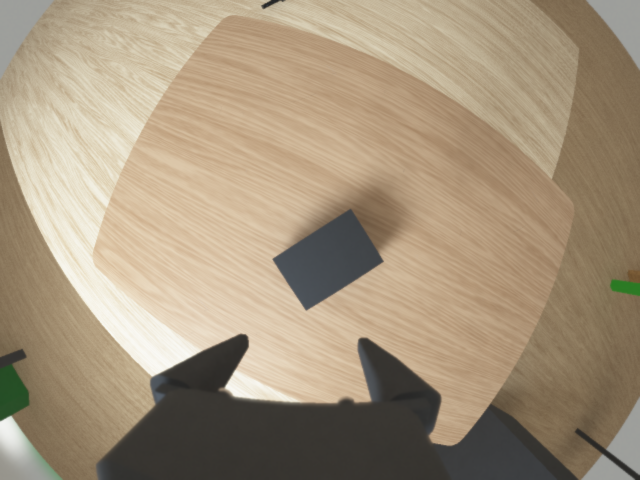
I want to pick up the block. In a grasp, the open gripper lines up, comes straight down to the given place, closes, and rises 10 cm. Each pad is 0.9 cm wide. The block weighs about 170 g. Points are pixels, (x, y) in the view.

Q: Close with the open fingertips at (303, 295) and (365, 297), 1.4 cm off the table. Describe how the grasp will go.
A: A finger hits the block on the way in.
